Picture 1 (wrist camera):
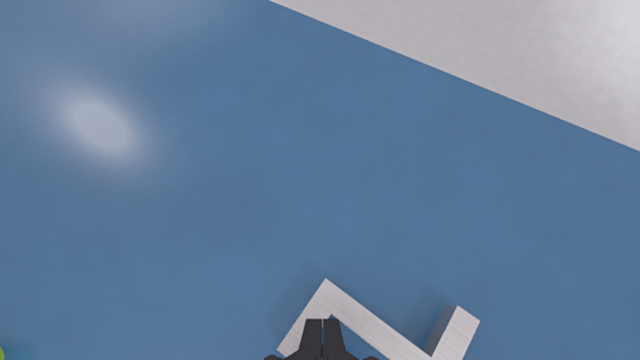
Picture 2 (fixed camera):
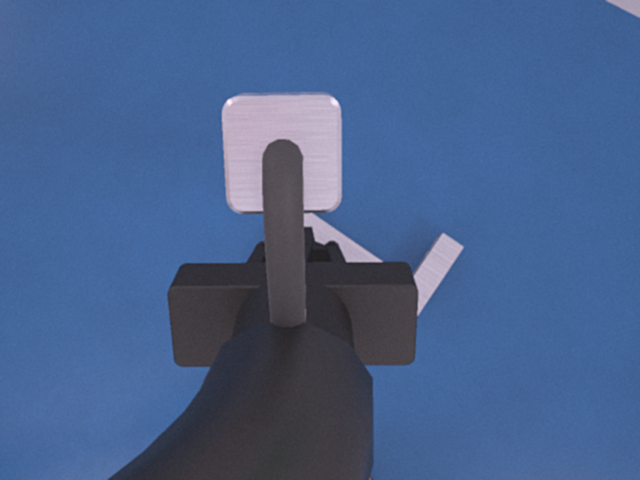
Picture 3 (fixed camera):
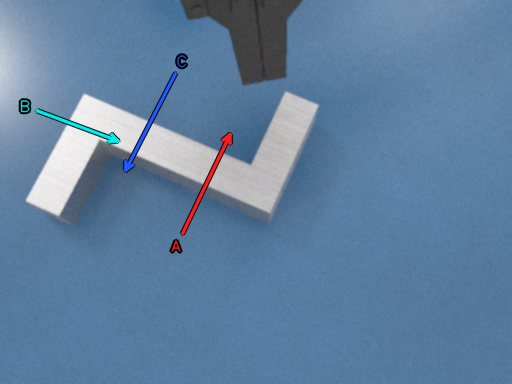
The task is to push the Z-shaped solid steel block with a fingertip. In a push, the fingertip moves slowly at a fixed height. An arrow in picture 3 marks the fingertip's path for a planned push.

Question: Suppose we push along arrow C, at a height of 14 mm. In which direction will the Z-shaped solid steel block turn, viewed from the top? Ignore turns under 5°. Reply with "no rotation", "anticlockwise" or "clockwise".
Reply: anticlockwise
